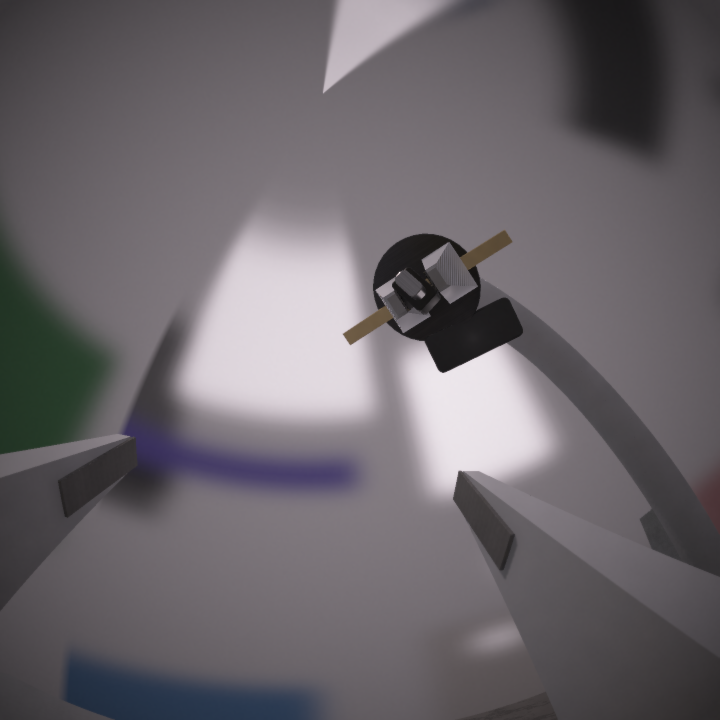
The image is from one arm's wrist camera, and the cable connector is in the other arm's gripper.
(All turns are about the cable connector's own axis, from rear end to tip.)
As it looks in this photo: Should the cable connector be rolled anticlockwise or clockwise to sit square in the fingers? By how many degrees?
16° clockwise
